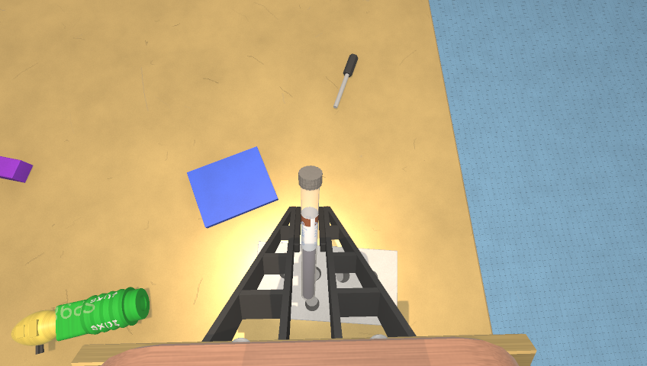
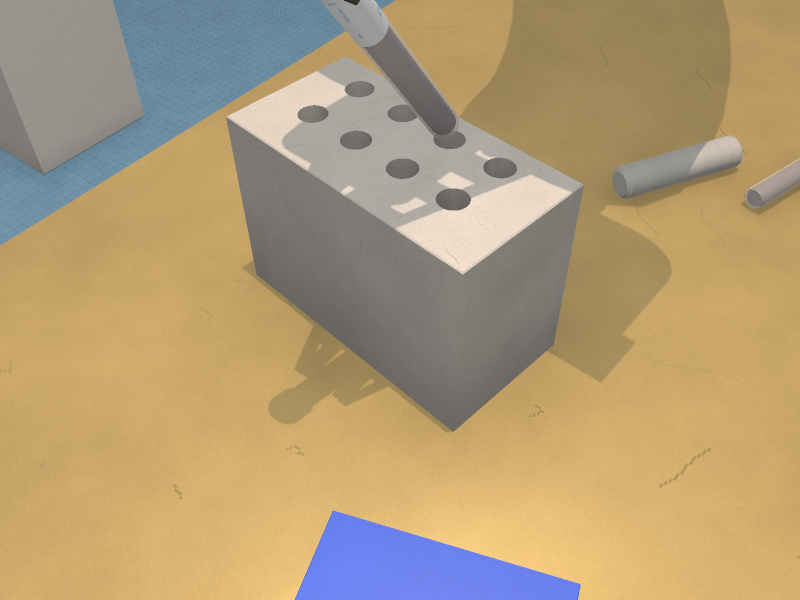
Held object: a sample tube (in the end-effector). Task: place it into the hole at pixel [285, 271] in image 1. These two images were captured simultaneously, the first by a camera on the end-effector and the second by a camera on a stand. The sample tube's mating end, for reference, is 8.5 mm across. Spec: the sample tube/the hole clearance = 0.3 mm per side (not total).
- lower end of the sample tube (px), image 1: [308, 295]
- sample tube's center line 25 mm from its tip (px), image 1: [308, 270]
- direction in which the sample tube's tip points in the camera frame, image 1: [-0.04, 0.78, 0.63]
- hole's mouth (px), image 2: [453, 199]
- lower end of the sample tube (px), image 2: [445, 125]
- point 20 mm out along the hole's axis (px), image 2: [456, 134]
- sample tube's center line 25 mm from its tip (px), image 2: [409, 79]
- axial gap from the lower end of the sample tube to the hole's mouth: 8.6 mm
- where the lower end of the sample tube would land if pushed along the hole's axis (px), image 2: [444, 151]
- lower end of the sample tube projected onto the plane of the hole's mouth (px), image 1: [308, 294]

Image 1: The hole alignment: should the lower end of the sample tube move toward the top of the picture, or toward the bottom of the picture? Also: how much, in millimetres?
14.4 mm up

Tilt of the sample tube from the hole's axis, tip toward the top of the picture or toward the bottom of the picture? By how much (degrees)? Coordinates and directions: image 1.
35° down

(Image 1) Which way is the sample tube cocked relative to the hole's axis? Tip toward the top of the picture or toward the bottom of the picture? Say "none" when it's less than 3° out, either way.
down

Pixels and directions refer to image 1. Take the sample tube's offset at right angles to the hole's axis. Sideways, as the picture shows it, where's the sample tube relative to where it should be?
Too far right

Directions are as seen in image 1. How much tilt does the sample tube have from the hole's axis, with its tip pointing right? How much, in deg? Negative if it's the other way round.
0

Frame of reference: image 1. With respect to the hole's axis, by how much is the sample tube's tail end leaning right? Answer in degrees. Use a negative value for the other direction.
0

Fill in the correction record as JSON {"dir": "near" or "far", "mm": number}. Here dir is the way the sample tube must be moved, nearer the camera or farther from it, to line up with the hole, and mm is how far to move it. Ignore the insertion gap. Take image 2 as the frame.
{"dir": "near", "mm": 20.4}

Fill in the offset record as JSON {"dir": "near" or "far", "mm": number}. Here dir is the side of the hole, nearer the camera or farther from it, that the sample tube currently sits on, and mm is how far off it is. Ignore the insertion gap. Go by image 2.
{"dir": "far", "mm": 20.4}
